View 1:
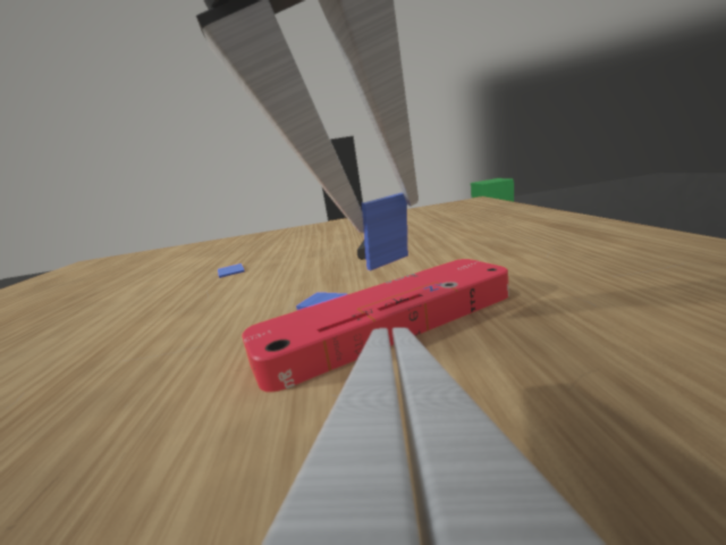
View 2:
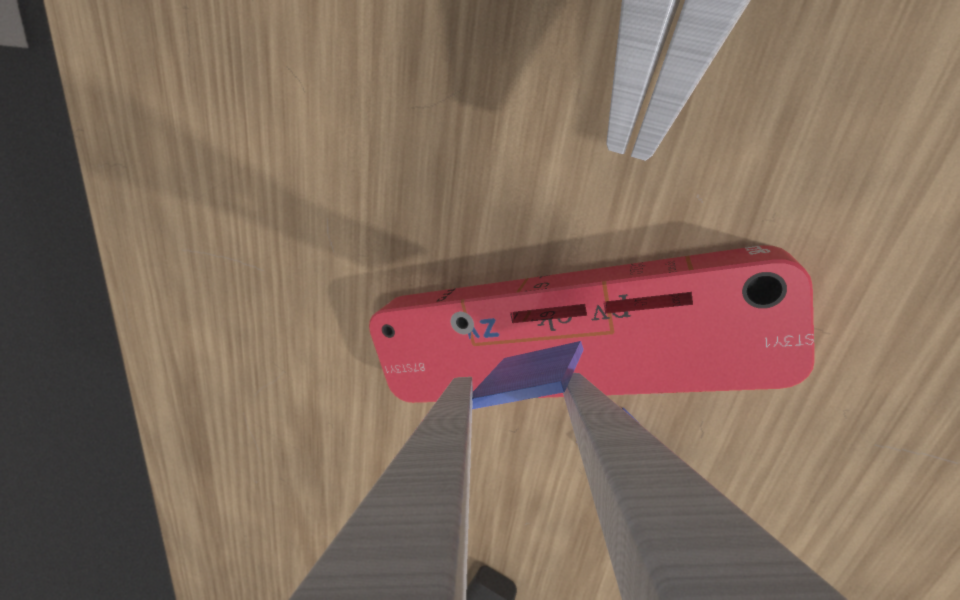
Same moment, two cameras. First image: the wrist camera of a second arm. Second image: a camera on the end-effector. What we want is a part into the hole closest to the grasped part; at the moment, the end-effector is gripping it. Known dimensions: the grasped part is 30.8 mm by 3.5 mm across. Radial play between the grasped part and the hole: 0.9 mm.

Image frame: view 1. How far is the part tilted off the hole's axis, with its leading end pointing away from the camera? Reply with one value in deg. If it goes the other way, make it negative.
9

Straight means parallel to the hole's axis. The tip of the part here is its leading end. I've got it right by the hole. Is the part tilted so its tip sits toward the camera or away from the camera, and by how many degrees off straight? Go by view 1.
Tip away from the camera, 9°

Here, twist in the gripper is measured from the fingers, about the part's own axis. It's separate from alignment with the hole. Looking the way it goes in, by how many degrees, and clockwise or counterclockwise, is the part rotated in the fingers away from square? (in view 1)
It's rotated 16° counterclockwise away from square.

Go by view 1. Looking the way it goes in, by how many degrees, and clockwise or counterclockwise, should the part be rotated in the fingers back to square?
It should be rotated 16° clockwise back to square.

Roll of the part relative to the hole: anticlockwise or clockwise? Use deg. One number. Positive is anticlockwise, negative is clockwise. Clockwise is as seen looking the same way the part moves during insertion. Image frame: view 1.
8

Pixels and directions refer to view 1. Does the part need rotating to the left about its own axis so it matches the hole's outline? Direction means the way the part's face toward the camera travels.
Yes

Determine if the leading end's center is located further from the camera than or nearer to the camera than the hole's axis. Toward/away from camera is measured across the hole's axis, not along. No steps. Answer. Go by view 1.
Further

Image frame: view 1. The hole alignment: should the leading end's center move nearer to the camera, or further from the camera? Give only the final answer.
Nearer
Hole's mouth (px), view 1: (400, 302)
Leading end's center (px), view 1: (388, 262)
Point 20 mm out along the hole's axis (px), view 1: (396, 272)
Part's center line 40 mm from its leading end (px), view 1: (384, 199)
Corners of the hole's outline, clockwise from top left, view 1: (376, 308), (418, 293), (423, 295), (380, 311)
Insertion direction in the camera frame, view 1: [0.15, 0.95, 0.29]
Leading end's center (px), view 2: (542, 353)
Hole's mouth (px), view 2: (547, 313)
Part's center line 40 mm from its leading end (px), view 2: (513, 394)
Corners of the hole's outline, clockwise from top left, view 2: (509, 312), (585, 303), (587, 315), (512, 323)
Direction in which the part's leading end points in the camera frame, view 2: [0.34, -0.20, 0.92]
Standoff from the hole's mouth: 25.5 mm
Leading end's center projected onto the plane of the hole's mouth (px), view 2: (554, 326)
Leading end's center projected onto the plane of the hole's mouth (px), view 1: (393, 300)
